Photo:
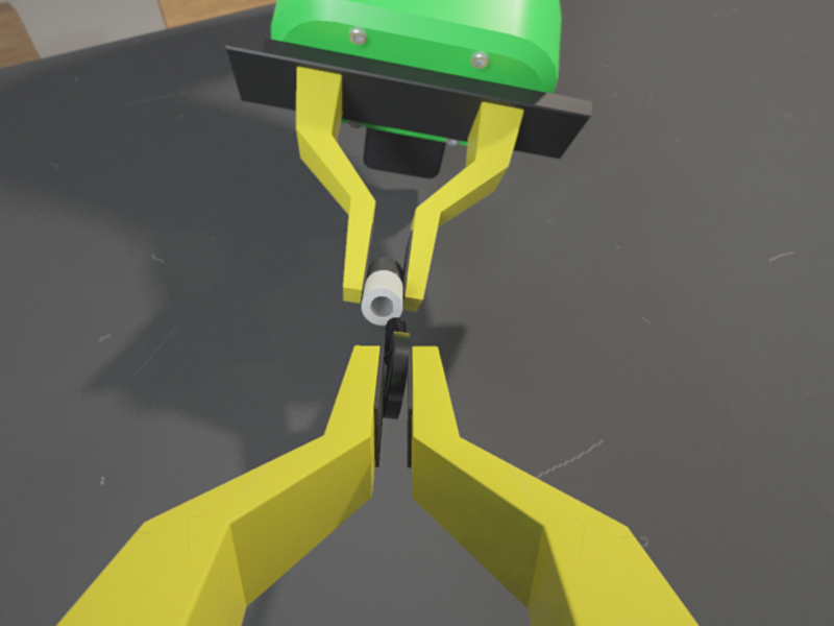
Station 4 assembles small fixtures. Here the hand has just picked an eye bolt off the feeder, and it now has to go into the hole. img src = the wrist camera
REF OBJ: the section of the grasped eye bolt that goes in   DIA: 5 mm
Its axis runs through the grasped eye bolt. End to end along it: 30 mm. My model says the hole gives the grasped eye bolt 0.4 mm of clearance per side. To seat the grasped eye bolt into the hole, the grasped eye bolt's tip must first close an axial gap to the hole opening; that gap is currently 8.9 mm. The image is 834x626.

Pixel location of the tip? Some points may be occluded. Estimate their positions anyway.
(395, 325)
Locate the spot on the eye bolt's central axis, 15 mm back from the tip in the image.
(395, 359)
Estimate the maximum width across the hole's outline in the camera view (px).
23
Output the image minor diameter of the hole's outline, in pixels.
21
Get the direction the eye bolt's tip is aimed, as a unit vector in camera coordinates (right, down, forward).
[-0.02, -0.46, 0.89]
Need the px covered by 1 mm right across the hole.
4.0
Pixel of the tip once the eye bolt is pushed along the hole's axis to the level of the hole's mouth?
(396, 309)
